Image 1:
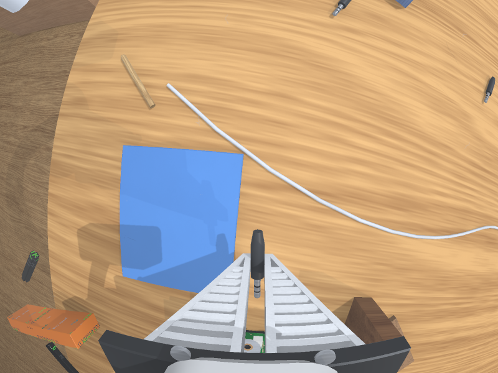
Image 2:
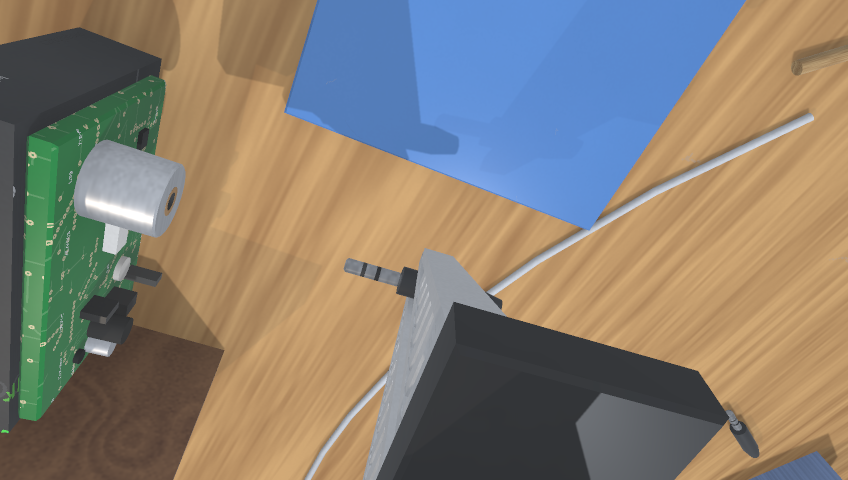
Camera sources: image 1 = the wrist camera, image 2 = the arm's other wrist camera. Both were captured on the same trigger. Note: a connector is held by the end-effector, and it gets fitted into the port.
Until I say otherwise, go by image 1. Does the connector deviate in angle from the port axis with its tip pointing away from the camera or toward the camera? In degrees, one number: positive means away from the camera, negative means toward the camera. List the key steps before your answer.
Tip at (257, 297)
30 mm back along its center line: (257, 249)
If it were straight, that would be at (263, 247)
The difference has a component of 2.2 px toward the camera
At about 0.66 px/mm, that's 2.2 / 0.66 = 3.3 mm
Its tail end leans asin(3.3 / 30) = 6° that way, so its tip points away from the camera
Answer: +6

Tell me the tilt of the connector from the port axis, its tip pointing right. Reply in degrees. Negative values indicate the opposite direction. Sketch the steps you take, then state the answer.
Tip at (257, 297)
30 mm back along its center line: (257, 249)
If it were straight, that would be at (263, 247)
The difference has a component of 5.1 px left
At about 1.98 px/mm, that's 5.1 / 1.98 = 2.6 mm
Its tail end leans asin(2.6 / 30) = 5° that way, so its tip points right
Answer: +5

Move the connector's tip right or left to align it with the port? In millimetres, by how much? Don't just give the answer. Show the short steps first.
Tip at (257, 297), port at (247, 346)
Gap along the axis ≈ 40.5 mm
Pushed straight in, it lands at (250, 348)
Its miss has a component of 3.0 px right
Scale that way ≈ 1.6 px/mm
Offset = 3.0 / 1.6 = 1.9 mm
Answer: left, 1.9 mm

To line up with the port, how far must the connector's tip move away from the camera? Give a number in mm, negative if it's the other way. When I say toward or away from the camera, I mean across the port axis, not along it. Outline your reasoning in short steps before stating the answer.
Image 1: tip at (257, 297), port at (247, 346)
Image 2: tip at (344, 264), port at (170, 201)
Let g be the gap along the axis, d the offset away from image 1's camera, and s the offset to the right in image 1
s ≈ 1.9 mm
In image 1 it looks 28.7 mm out along the axis: 0.73 g + 0.69 d - 0.01 s = 28.7
In image 2 it looks 39.5 mm out along the axis: 0.98 g + 0.19 d + 0.11 s = 39.5
Solving: g = 40.3 mm, d = -1.0 mm
Answer: +1.0
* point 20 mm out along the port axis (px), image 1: (250, 323)
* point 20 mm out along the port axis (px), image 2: (262, 229)
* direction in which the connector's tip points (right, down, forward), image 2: [-0.95, -0.28, -0.13]
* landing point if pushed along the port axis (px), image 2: (167, 210)
